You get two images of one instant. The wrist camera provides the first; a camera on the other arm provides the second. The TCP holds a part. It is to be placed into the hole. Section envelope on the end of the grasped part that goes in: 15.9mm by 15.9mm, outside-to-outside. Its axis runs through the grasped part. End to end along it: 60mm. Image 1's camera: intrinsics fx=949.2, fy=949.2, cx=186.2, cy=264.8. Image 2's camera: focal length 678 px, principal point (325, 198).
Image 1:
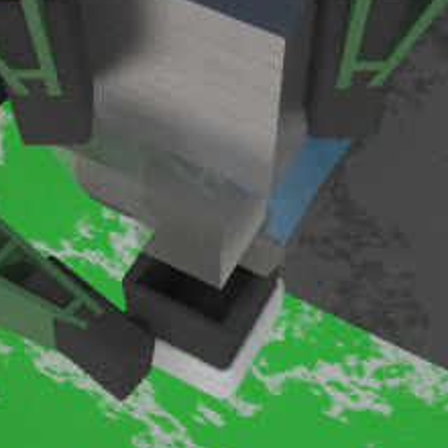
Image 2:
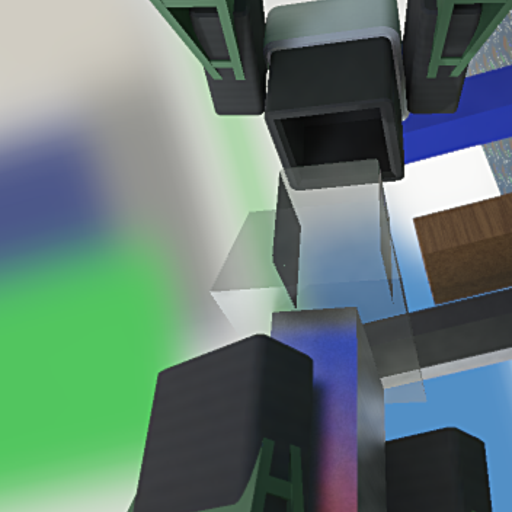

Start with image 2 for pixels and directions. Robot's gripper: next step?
It's lined up and straight, so push it straight in.
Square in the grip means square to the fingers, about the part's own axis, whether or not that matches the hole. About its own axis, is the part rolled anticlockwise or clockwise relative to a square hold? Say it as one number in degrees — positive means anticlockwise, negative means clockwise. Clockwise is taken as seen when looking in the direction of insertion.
-30.0
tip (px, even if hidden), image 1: (201, 235)
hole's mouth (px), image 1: (202, 262)
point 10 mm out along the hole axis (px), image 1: (201, 233)
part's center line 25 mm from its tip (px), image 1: (200, 148)
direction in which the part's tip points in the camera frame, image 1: [0.02, 0.49, 0.87]
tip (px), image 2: (337, 191)
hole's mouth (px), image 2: (338, 149)
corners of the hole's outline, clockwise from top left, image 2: (279, 122), (379, 111), (391, 174), (301, 183)
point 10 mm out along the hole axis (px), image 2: (337, 195)
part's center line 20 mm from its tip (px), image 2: (335, 298)
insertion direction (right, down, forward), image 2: [0.03, -0.80, 0.60]
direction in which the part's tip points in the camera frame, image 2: [0.03, -0.80, 0.60]
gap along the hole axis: 9.3 mm
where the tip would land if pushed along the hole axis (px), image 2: (337, 149)
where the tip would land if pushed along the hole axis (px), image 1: (202, 262)
